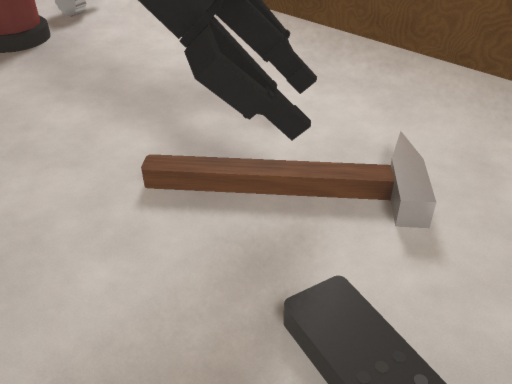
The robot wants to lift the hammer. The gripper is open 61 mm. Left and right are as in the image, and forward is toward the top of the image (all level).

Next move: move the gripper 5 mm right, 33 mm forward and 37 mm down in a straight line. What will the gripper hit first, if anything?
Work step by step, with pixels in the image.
Path of the gripper's tip: (305, 106) to (305, 127)
Height above the table: 69 mm to 32 mm
Nothing is in the way.
Answer: Nothing
